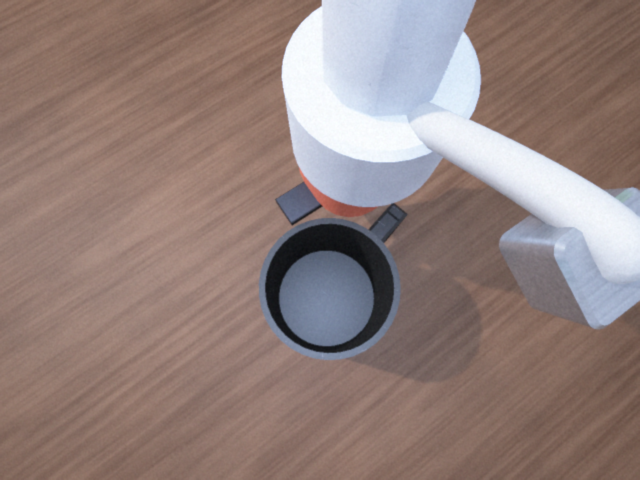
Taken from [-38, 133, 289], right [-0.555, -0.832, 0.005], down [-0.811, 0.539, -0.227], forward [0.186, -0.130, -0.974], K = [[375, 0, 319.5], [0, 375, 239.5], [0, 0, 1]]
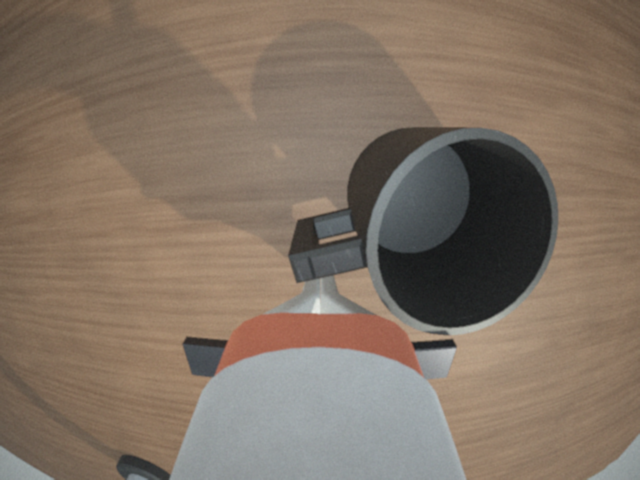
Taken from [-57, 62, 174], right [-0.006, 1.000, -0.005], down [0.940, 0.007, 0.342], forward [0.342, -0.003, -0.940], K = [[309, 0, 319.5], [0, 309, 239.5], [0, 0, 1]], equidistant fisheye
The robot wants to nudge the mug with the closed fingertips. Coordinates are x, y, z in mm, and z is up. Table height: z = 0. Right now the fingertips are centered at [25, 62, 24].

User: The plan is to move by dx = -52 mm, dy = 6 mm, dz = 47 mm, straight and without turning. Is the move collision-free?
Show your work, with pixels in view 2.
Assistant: Path of the gripper's tip: [320, 286] to [337, 219]
Height above the table: 24 mm to 71 mm
After 16 mm, a finger hits the mug at [394, 313].
Answer: No

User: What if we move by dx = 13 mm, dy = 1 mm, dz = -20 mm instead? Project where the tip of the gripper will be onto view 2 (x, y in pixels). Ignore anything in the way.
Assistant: [321, 289]

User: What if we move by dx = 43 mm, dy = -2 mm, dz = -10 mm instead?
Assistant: [316, 336]

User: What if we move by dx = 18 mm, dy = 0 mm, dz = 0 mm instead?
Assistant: [320, 313]

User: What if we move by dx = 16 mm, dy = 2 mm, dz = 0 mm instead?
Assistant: [322, 310]
